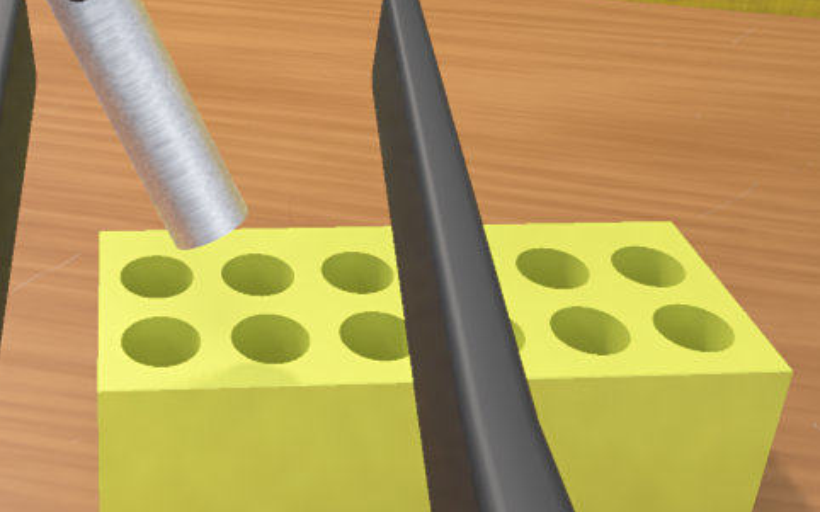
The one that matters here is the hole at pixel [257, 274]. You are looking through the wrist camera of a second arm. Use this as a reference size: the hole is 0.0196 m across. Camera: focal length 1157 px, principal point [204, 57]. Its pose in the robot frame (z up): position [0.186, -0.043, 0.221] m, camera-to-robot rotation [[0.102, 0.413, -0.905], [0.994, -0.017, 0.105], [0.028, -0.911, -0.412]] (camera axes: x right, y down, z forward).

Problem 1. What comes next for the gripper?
Swing the grasped shaft's rear end 29° right and 12° to the near side, pivoting on its tip. Shift the grasped shaft 11.7 mm right and 33.5 mm to the far side. Then guide it straight in.
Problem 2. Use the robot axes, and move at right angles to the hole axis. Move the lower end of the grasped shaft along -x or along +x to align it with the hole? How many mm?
-x, 31.3 mm
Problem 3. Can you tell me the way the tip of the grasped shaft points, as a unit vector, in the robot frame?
[0.25, 0.44, -0.86]
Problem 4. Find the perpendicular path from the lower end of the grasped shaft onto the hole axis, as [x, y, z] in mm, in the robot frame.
[-31.3, 16.8, 0.0]
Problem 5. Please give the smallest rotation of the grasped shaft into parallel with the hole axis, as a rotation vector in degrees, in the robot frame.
[-27, 15, 0]
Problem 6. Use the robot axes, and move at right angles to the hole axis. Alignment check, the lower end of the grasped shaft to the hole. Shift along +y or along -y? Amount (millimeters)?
+y, 16.8 mm
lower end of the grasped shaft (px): [211, 227]
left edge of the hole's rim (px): [221, 272]
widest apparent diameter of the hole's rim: 74 px
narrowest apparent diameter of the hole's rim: 43 px
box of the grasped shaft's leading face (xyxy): [175, 206, 248, 250]
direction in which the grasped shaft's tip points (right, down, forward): [0.44, 0.88, 0.17]
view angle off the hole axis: 55°
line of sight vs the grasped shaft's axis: 72°
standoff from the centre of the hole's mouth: 35.2 mm
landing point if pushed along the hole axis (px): [207, 352]
